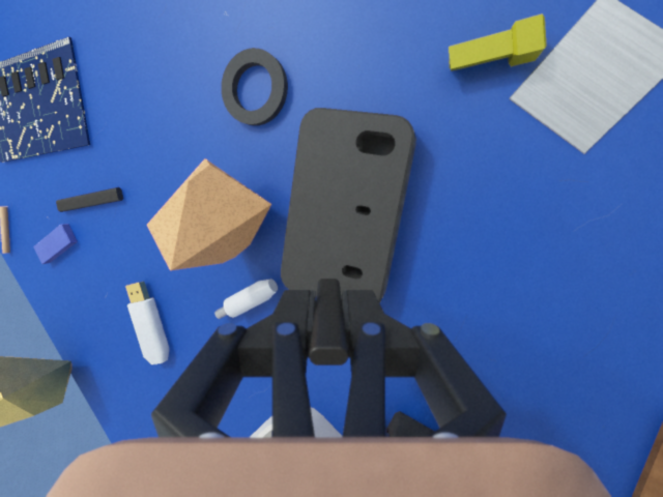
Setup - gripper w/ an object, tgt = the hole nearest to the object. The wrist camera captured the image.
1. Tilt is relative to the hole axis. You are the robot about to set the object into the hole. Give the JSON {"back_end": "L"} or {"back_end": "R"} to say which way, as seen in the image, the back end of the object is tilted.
{"back_end": "R"}

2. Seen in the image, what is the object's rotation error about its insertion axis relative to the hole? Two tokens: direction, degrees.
anticlockwise 9

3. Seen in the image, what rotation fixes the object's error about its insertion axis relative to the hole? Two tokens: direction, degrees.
clockwise 9

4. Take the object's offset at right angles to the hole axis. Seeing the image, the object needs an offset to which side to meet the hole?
The right
